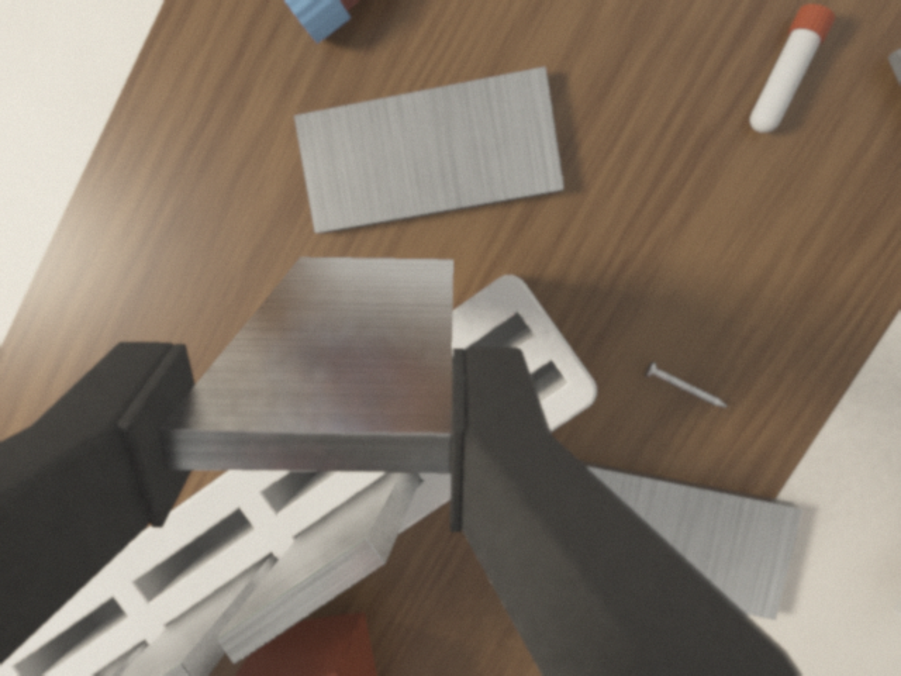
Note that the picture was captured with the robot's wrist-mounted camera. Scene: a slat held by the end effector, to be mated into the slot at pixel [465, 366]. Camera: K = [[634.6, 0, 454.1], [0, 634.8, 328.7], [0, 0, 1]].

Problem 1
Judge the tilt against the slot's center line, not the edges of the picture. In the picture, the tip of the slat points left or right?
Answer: left
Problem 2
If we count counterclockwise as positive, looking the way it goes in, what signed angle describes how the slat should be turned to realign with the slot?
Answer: 37°
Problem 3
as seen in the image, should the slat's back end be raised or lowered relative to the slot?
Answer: it should be raised.
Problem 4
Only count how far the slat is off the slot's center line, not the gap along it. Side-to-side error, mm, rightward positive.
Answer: -22 mm
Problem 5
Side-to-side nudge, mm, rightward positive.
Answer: 22 mm
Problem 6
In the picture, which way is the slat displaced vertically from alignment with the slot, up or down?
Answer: Up
